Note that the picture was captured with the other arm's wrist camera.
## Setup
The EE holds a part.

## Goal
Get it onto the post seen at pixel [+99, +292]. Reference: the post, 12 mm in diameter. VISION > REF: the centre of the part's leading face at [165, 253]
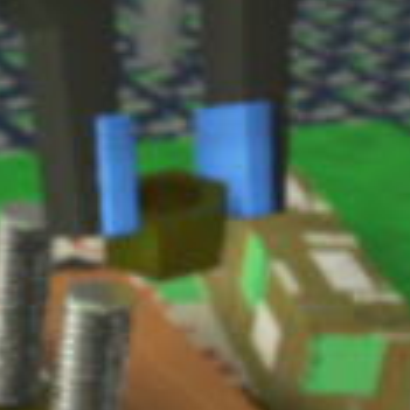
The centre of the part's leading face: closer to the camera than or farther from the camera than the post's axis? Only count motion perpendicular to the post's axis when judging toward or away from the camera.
farther
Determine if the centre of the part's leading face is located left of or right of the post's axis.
right
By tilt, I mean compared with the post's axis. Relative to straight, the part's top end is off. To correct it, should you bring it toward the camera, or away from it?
away
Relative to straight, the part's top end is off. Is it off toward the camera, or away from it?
toward
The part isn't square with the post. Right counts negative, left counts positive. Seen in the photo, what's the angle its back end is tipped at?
9°
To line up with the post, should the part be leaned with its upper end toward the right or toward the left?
Its upper end should be leaned toward the right.
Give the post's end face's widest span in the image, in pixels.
71 px
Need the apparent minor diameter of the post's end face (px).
28 px
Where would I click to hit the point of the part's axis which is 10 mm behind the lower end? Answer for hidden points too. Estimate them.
[165, 197]
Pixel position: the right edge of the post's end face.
[135, 297]
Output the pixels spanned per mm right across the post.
6.2
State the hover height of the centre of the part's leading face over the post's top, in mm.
2.2 mm
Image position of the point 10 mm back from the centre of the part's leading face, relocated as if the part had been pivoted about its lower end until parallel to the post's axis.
[175, 194]
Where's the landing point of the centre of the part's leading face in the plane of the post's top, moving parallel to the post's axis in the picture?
[163, 265]
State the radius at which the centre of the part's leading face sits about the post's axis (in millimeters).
18.3 mm
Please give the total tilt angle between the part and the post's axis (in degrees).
11°
